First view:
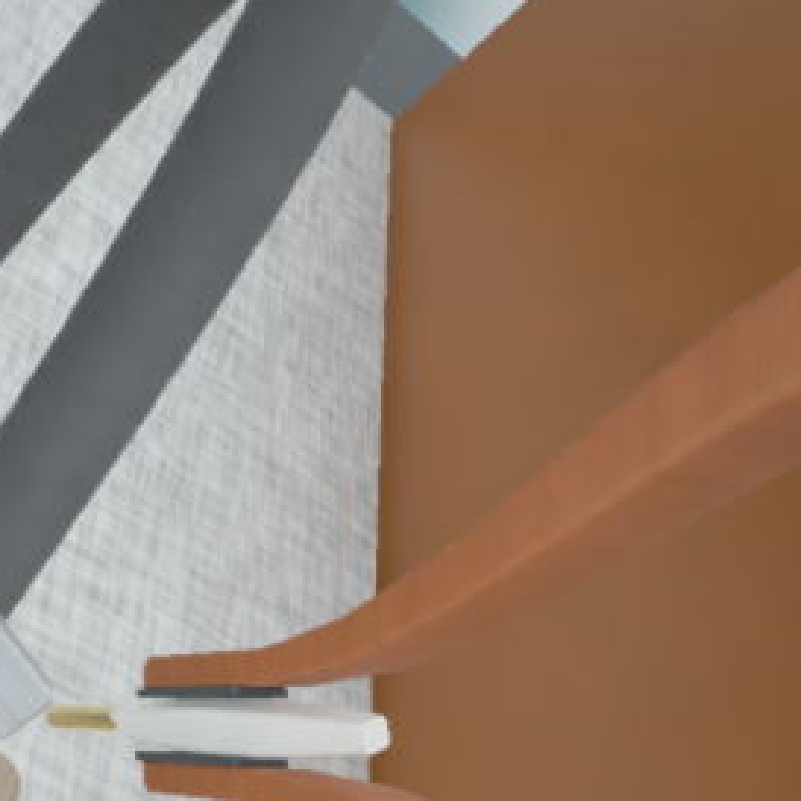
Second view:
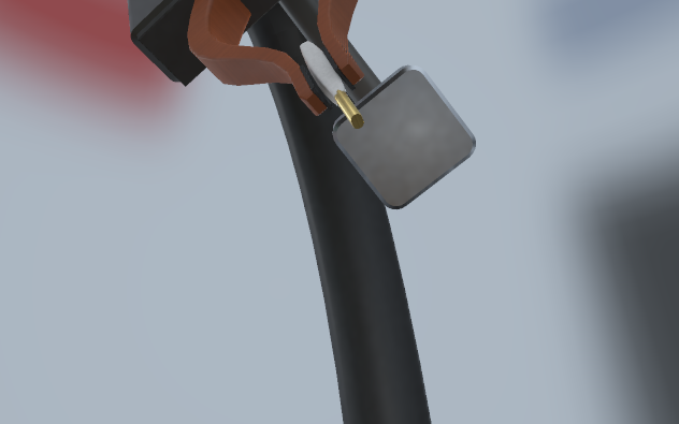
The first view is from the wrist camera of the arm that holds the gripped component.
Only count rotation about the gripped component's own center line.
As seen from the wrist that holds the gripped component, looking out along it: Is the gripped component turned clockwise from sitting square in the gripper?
no

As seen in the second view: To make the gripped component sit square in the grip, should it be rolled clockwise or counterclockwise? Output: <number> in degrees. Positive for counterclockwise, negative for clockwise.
16.9
